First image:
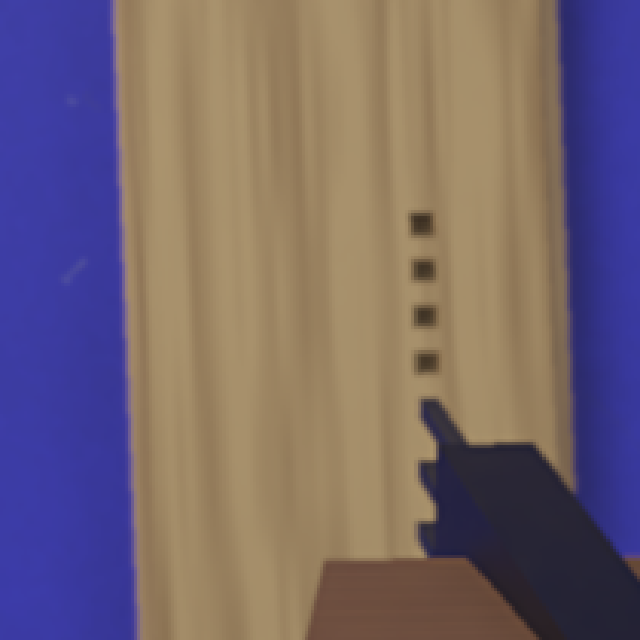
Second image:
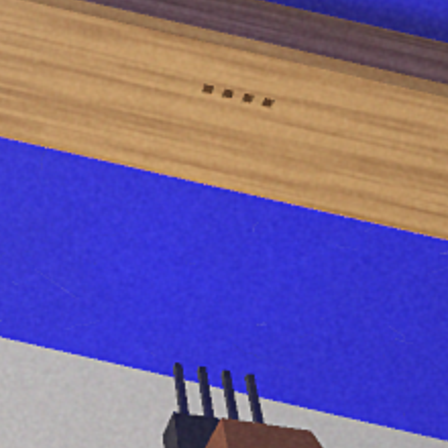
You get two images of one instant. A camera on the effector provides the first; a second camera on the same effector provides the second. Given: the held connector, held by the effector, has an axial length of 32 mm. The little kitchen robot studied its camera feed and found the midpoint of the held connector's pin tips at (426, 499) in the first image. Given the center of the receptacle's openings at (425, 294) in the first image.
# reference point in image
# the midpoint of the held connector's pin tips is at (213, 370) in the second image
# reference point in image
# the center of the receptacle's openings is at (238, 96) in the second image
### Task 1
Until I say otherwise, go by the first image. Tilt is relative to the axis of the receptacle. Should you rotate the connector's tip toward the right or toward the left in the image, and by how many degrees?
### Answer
Toward the right, 9°

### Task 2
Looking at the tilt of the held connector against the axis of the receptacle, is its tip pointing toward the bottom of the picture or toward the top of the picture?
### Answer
Up

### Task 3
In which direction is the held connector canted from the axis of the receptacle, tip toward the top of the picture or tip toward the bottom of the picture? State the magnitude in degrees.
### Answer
Up, 7°

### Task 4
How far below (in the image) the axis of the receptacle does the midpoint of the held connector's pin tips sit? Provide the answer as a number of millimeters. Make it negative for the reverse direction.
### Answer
0

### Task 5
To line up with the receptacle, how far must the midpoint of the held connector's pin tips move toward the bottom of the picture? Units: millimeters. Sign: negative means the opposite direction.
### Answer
0
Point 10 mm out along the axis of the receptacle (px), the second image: (235, 150)
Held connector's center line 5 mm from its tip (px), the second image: (219, 408)
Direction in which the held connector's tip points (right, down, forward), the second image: [0.03, -0.69, 0.72]
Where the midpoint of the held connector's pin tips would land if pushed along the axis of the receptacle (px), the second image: (229, 119)
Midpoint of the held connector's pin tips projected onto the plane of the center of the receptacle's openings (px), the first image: (354, 296)

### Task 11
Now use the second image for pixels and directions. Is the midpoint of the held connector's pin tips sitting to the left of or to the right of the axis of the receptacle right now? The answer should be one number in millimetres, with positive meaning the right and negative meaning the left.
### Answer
-1

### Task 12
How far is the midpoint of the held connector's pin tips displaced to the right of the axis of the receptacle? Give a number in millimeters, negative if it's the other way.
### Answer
-1
